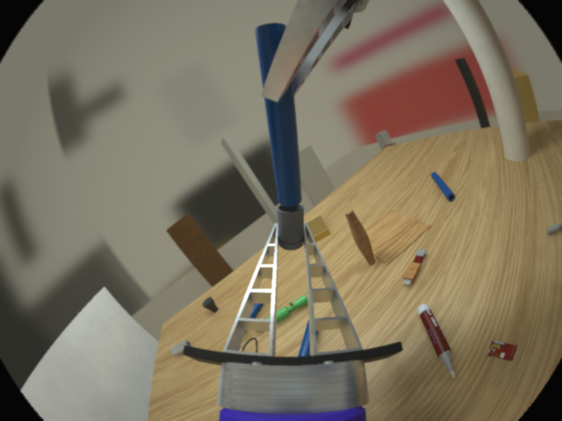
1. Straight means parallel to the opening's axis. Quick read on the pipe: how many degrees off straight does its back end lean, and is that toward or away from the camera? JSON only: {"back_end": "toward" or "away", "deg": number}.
{"back_end": "toward", "deg": 14}
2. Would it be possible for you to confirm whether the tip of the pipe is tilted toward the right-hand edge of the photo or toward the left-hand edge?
It is tilted toward the right-hand edge.
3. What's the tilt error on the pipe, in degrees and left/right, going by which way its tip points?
3° right
